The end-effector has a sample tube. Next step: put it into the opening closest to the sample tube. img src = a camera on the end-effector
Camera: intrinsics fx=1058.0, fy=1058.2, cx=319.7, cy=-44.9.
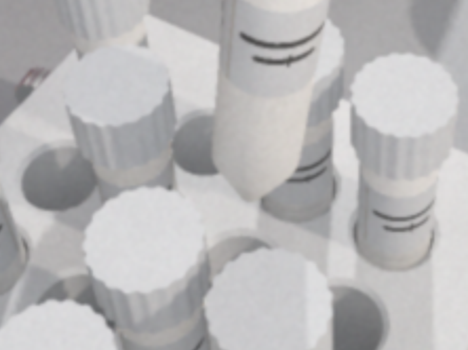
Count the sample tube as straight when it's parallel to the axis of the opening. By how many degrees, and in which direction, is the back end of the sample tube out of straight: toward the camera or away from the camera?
3°, toward the camera

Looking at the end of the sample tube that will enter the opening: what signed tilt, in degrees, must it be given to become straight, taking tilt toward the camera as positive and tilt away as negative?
3°

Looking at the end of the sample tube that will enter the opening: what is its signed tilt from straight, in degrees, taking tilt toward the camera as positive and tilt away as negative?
-3°

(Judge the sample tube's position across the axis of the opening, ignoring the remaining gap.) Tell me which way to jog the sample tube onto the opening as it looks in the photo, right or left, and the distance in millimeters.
Left, 2.9 millimeters

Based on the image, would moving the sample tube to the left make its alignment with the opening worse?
No

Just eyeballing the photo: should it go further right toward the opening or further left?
It should go further left.

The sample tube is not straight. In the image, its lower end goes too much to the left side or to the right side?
left

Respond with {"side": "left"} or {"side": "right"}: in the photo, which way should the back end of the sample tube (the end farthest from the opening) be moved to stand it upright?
{"side": "left"}

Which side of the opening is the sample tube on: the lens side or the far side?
the lens side

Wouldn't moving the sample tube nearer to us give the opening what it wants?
No
